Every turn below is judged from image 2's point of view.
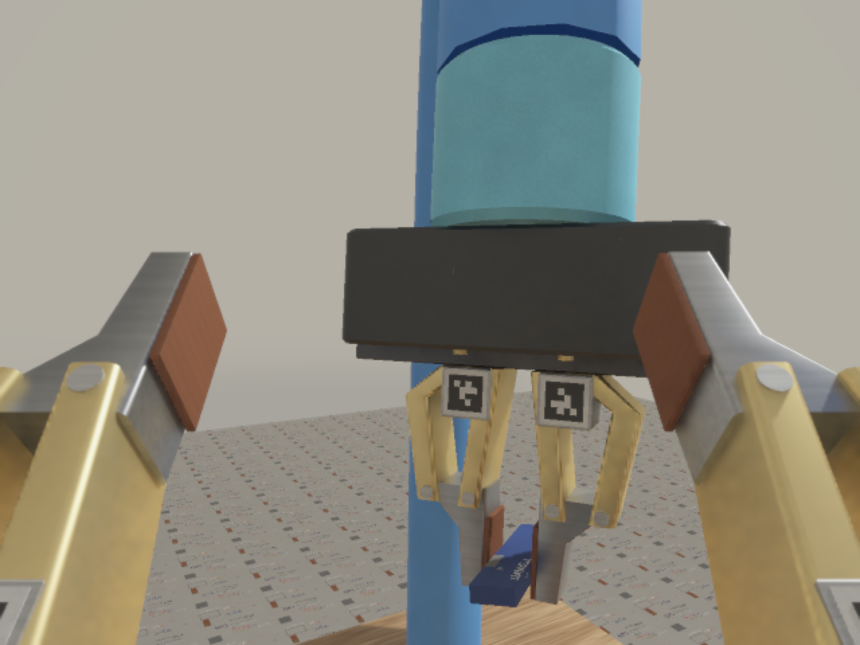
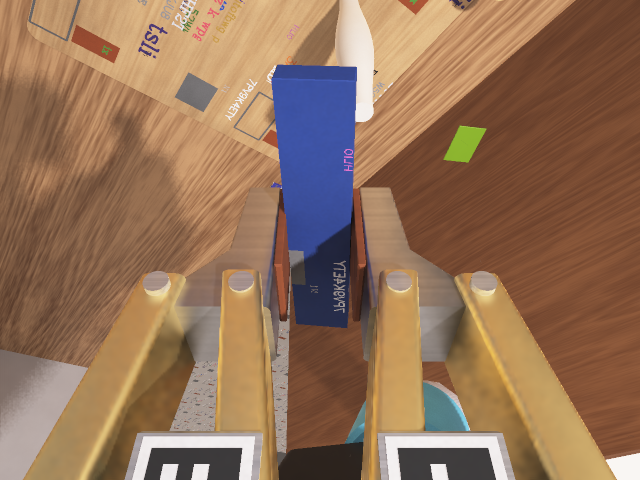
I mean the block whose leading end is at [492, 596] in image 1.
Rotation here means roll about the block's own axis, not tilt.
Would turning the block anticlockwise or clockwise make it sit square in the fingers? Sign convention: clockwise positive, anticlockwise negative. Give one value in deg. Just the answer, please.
-6
